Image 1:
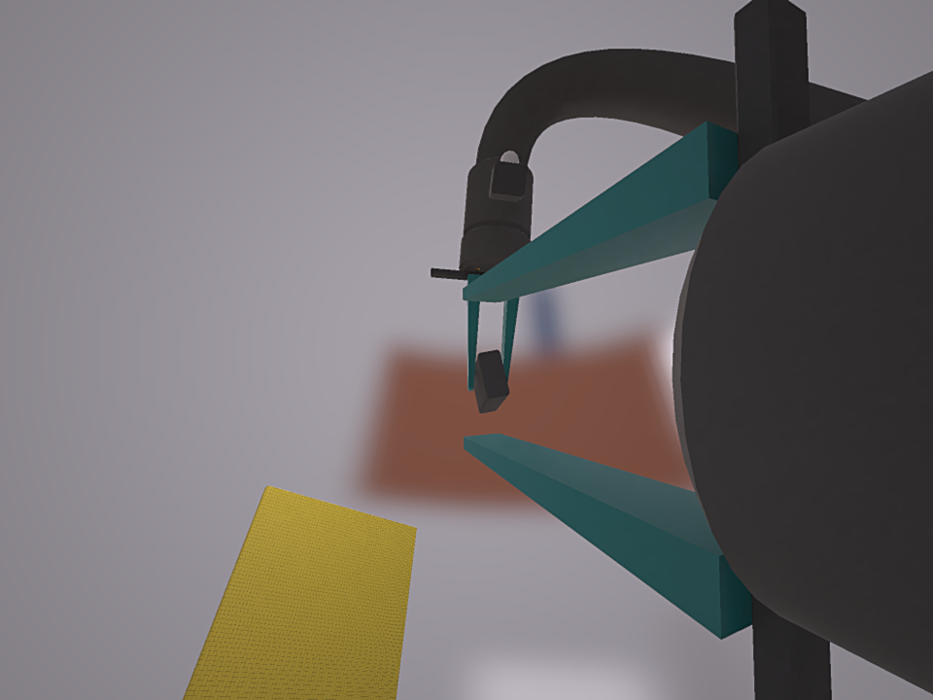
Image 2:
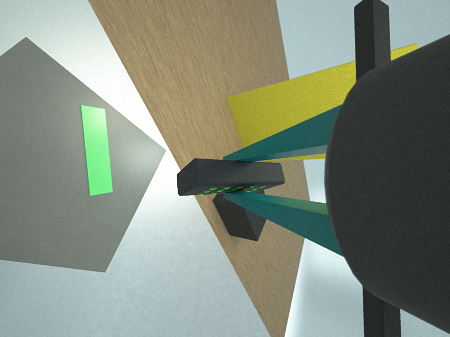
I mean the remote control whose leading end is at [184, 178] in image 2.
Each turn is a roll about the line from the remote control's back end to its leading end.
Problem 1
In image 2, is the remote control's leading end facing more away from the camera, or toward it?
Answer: Toward

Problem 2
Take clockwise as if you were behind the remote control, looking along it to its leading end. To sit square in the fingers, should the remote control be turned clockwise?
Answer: No

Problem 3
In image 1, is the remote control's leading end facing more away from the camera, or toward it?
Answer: Toward

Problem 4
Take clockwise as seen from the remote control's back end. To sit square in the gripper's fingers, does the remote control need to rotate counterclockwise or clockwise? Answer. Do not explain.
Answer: Counterclockwise
